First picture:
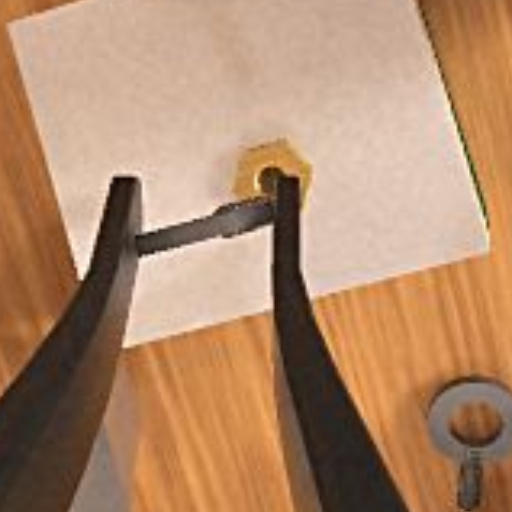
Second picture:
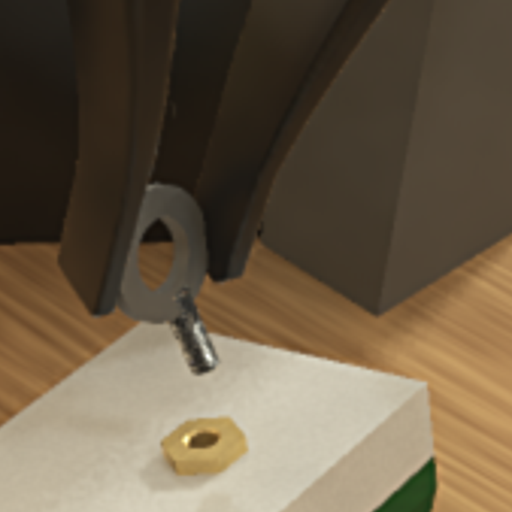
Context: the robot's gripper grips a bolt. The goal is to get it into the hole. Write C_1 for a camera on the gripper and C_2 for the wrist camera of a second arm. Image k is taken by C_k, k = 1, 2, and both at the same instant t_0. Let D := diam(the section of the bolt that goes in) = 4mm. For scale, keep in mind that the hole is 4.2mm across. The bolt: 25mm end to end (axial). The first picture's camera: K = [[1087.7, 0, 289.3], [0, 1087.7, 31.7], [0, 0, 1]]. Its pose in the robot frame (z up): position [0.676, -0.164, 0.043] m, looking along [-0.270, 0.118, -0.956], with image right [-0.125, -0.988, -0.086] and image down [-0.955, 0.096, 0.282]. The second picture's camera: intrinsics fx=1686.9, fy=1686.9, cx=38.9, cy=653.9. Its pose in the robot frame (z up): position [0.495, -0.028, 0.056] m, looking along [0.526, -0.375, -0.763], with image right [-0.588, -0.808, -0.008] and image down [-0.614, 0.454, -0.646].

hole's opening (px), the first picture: (271, 181)
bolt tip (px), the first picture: (264, 210)
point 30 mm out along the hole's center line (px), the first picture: (219, 218)
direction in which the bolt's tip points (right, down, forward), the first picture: [0.36, 0.04, 0.93]
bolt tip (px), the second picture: (205, 366)
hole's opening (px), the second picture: (202, 438)
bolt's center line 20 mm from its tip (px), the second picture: (147, 234)
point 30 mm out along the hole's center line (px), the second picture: (161, 229)
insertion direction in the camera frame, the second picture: [0.22, 0.77, 0.60]
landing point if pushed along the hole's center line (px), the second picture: (219, 440)
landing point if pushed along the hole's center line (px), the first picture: (280, 197)
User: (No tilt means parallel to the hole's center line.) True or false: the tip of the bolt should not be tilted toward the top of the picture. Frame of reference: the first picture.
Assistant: False
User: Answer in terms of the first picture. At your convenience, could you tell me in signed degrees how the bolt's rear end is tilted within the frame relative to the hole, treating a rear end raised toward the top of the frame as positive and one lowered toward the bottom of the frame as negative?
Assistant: +2°
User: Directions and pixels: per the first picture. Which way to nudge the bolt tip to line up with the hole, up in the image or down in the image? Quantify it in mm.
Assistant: up, 2.2 mm
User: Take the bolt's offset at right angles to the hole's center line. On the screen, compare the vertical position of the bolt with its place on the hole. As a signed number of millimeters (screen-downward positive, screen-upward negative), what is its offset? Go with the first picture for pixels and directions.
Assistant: +2.2 mm
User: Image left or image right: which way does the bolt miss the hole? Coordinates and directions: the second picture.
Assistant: Image right
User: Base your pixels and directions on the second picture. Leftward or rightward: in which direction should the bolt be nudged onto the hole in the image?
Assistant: Leftward
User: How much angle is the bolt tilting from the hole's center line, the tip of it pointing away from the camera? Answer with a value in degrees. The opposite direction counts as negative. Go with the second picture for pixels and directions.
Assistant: 3
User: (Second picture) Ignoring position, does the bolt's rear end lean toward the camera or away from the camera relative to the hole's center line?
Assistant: toward
